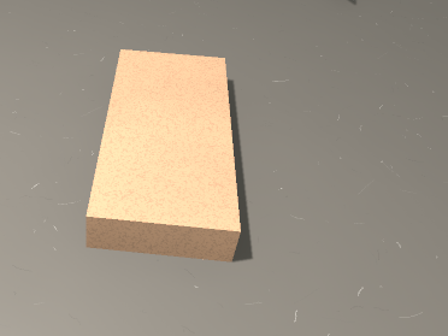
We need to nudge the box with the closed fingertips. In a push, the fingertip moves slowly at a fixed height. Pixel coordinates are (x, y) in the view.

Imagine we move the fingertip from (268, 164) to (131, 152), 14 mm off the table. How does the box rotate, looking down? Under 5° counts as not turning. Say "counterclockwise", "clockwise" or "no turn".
clockwise
